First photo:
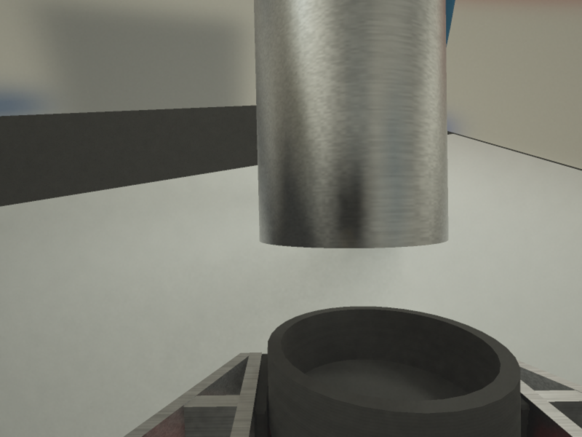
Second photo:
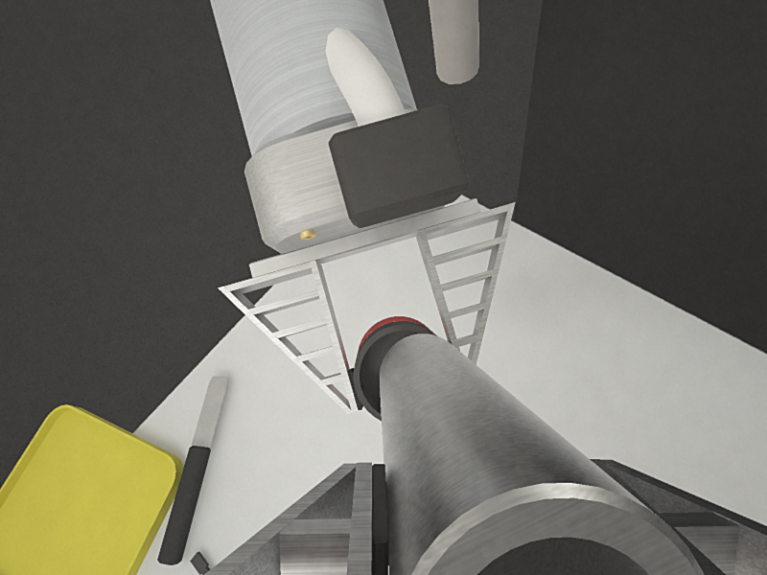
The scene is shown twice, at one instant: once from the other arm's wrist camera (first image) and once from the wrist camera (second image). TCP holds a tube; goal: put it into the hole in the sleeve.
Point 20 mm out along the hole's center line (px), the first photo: (378, 209)
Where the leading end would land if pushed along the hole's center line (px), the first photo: (350, 346)
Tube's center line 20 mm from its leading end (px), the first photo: (346, 99)
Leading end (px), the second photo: (423, 377)
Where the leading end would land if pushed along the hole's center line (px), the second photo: (417, 365)
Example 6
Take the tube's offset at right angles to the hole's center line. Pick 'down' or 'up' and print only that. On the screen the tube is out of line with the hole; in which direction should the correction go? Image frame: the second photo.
down
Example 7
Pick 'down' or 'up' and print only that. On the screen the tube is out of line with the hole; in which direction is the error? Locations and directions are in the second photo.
up
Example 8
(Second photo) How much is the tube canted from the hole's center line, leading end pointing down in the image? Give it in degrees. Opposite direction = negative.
0.0
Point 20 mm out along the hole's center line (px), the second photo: (410, 392)
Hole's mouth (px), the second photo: (404, 375)
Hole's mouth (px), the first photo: (380, 340)
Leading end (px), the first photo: (348, 238)
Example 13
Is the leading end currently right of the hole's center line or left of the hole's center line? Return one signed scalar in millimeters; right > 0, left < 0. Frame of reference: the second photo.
4.2
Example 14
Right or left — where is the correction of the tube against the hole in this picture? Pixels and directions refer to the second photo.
Left
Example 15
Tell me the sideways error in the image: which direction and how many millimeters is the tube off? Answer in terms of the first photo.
Left, 4.3 mm
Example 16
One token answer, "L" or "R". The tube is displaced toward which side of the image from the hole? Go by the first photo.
L
